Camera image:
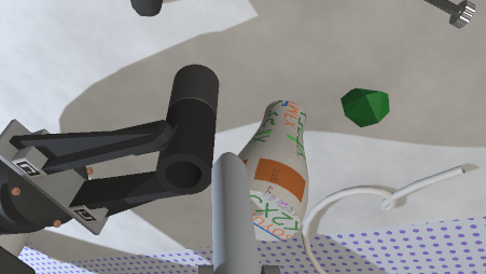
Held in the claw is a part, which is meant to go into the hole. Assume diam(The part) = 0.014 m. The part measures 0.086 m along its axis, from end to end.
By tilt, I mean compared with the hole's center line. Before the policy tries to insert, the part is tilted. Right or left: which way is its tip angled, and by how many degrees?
Left, 3 degrees
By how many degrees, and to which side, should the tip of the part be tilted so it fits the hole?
3° to the right
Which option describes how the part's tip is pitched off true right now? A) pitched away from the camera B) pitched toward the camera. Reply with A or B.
A
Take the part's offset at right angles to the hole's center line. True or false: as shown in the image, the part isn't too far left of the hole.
True
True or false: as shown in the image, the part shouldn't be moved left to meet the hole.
False
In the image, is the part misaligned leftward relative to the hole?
No
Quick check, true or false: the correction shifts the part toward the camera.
False
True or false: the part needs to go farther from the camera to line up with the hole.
True
